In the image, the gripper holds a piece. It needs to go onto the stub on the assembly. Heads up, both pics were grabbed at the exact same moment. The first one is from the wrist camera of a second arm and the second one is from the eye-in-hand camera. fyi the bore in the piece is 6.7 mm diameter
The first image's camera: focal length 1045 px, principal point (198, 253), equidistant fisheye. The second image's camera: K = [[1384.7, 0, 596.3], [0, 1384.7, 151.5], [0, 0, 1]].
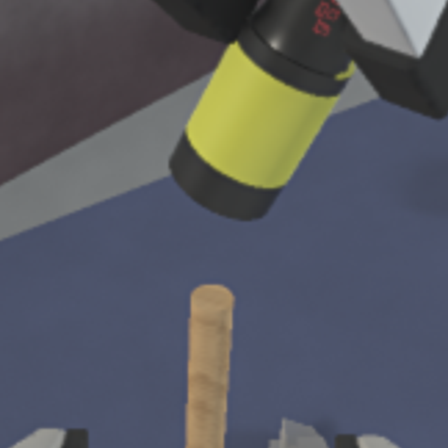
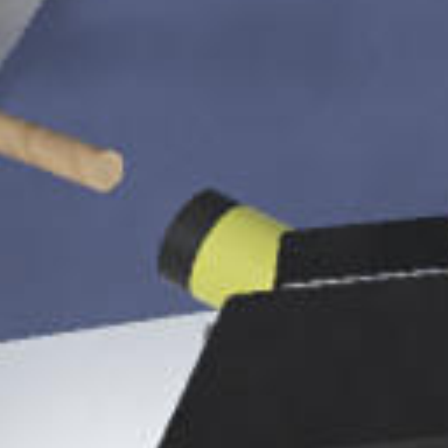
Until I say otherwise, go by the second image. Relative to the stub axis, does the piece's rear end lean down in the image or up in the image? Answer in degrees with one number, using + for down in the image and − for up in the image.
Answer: +6

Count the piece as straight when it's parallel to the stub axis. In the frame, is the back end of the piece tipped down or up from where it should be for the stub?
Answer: down

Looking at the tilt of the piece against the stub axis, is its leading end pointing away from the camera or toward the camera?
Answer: Toward

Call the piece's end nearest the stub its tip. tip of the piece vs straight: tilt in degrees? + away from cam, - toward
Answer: -22°

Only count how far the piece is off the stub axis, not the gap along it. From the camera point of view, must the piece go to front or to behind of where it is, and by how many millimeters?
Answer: To behind, 0.8 mm

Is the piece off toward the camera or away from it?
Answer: toward
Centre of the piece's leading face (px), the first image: (219, 184)
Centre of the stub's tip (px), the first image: (212, 297)
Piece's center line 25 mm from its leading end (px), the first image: (310, 25)
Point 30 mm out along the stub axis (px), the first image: (220, 115)
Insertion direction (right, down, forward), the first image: [-0.03, 0.80, 0.59]
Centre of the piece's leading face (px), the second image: (188, 234)
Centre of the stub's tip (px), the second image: (106, 170)
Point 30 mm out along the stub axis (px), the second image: (241, 221)
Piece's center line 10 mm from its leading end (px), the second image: (247, 264)
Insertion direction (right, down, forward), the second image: [-0.82, -0.23, 0.53]
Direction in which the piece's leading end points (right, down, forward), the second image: [-0.89, -0.42, 0.18]
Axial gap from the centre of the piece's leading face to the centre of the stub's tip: 22.3 mm
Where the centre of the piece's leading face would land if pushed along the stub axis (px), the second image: (90, 195)
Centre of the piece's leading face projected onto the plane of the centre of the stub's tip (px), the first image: (212, 317)
